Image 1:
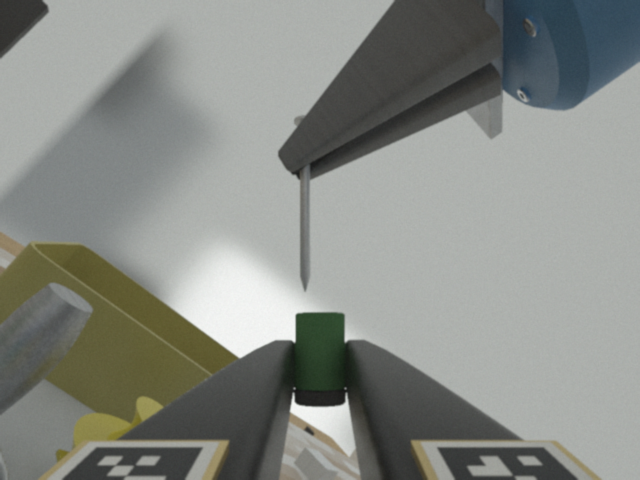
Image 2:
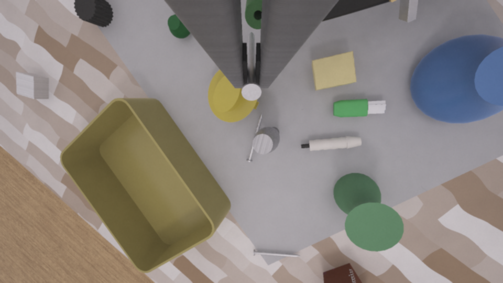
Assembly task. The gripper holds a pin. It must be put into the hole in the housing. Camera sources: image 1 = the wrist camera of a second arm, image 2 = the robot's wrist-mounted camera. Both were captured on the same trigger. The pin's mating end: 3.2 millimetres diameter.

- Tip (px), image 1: (305, 291)
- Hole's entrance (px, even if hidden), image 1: (320, 313)
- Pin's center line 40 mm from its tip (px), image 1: (304, 167)
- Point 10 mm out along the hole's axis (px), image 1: (320, 278)
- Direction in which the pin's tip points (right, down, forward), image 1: [0.01, 0.98, -0.20]
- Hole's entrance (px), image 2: (258, 15)
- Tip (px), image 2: (251, 32)
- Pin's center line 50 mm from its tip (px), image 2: (251, 82)
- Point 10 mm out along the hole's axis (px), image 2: (258, 21)
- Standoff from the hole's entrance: 7 mm
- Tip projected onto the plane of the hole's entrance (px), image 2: (251, 27)
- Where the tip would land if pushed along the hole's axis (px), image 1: (304, 314)
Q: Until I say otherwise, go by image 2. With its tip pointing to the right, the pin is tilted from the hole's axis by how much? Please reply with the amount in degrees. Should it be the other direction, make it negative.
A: -1
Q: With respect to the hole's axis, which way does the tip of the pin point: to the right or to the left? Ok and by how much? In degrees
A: Left, 1°
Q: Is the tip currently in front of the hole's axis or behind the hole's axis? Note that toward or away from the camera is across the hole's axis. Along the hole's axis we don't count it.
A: Behind
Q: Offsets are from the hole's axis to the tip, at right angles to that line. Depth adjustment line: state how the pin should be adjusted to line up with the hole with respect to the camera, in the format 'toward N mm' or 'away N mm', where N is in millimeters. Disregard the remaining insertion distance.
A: toward 6 mm
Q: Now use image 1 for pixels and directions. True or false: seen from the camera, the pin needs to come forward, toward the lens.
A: True
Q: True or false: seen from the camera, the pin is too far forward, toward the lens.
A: False
